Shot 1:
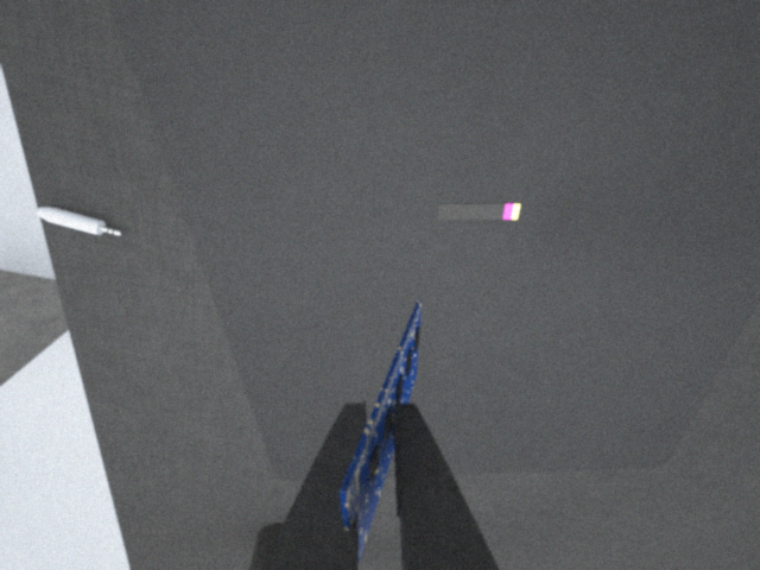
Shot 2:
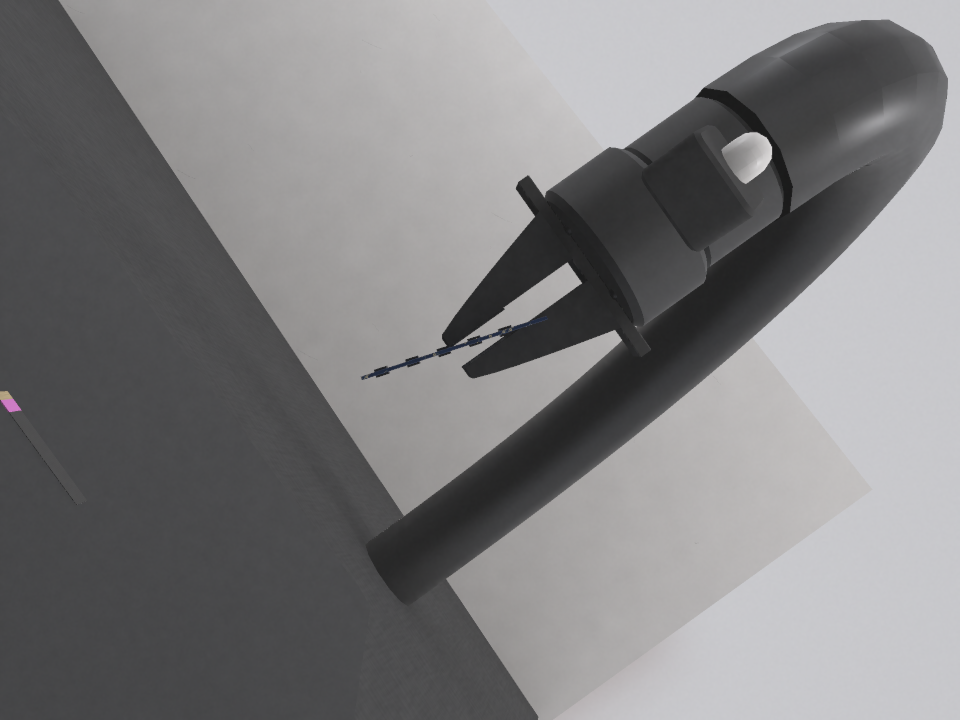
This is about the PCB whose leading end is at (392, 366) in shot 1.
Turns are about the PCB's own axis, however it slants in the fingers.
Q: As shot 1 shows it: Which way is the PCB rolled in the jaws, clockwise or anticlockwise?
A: Clockwise
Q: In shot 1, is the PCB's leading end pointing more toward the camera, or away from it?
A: Toward
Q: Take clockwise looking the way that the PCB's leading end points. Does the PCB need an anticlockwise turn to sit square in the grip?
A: No
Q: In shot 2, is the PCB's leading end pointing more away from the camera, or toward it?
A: Toward
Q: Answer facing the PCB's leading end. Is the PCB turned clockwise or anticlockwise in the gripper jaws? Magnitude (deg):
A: Clockwise, 17.2°
